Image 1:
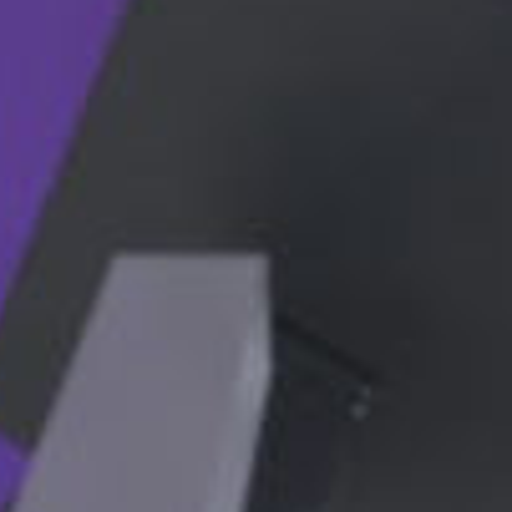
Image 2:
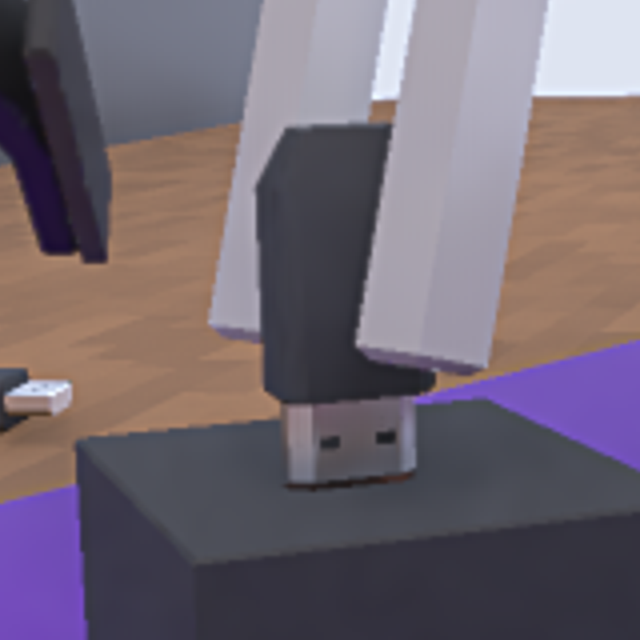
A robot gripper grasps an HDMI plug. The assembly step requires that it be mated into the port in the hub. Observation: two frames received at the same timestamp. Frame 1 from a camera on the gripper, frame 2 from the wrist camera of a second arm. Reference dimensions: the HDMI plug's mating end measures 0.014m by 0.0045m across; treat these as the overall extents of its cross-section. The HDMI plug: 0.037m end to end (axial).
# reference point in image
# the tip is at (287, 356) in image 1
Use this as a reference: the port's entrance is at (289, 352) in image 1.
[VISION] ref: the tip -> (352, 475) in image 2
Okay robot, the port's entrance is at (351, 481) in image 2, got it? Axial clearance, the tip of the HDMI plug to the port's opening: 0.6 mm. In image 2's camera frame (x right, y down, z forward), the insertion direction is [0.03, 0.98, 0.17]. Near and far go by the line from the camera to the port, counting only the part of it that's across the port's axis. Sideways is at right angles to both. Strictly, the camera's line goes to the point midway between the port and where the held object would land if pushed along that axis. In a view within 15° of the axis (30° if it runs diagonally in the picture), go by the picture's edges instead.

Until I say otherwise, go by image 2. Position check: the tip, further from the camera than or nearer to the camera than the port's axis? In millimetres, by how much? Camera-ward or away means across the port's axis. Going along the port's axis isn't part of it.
0.1 mm further

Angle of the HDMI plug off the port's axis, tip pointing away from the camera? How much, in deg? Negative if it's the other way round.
0

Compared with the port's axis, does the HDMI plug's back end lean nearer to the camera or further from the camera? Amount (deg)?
0°

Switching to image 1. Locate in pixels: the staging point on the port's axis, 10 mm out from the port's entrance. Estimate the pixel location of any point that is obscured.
(238, 422)

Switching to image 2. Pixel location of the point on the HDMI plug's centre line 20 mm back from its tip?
(345, 289)

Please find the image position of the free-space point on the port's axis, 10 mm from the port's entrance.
(348, 389)

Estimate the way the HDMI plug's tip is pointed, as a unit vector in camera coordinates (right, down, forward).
[0.03, 0.98, 0.17]

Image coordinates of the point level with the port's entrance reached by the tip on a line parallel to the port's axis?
(352, 481)

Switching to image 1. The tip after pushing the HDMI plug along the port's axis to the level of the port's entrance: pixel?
(290, 352)

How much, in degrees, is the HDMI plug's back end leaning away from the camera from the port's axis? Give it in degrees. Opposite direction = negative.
0
